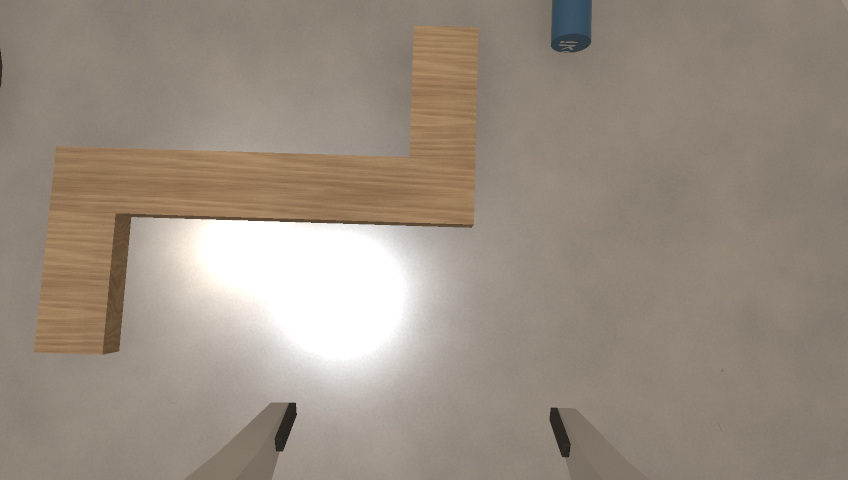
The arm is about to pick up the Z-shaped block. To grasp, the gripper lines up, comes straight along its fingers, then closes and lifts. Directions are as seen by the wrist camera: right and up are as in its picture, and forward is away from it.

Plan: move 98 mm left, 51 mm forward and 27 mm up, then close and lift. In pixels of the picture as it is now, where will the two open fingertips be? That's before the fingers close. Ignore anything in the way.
[80, 295] and [266, 298]

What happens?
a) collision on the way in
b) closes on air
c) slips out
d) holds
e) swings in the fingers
a
